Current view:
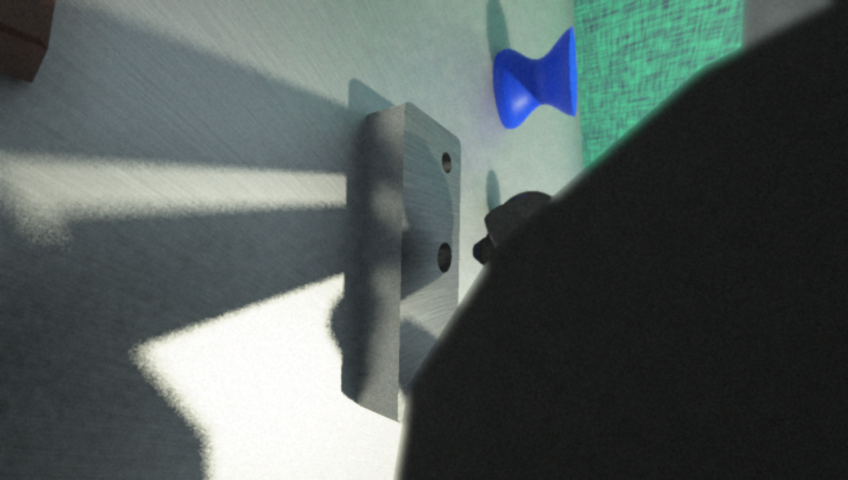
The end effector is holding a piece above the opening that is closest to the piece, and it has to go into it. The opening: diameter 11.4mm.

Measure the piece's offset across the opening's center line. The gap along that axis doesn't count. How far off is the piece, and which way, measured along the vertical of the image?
2.7 mm toward the top

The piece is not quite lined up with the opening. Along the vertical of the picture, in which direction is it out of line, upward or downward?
Upward

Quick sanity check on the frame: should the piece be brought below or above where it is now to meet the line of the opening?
Below

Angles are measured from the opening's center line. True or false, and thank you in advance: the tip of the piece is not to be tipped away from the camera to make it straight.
True

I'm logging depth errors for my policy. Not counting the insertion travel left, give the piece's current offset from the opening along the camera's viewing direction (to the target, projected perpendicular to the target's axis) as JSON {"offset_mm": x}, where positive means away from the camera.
{"offset_mm": 5.8}

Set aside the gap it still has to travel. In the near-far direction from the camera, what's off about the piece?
It's too far from the camera.
